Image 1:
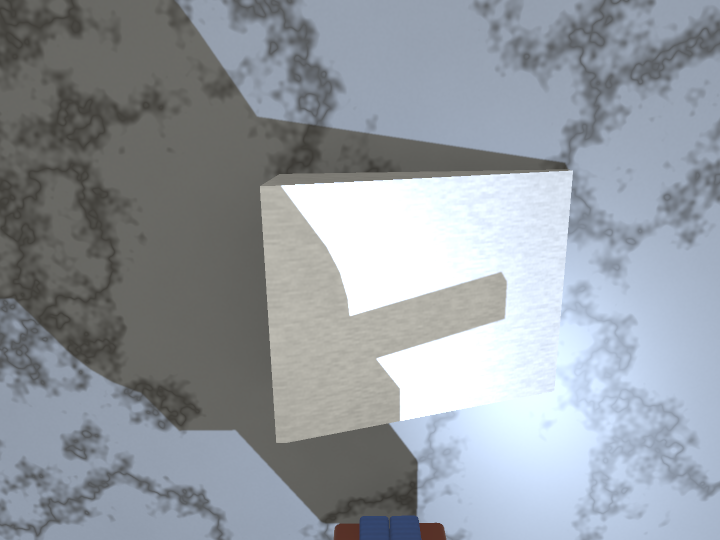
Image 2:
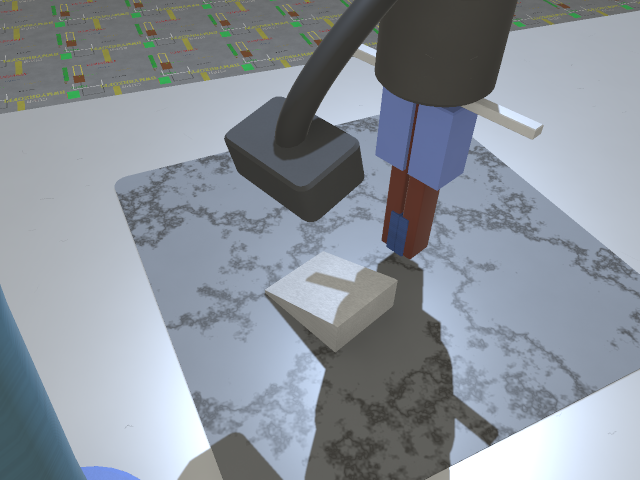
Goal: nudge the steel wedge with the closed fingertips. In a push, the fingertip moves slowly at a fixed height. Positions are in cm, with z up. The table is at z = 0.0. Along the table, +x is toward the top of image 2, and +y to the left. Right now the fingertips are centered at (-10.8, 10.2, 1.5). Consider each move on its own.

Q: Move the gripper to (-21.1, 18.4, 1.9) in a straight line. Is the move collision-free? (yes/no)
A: no

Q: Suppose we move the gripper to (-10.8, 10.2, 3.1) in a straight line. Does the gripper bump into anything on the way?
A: No.

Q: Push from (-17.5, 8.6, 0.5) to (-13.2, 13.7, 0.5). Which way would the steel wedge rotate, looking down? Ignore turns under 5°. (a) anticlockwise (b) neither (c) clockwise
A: a
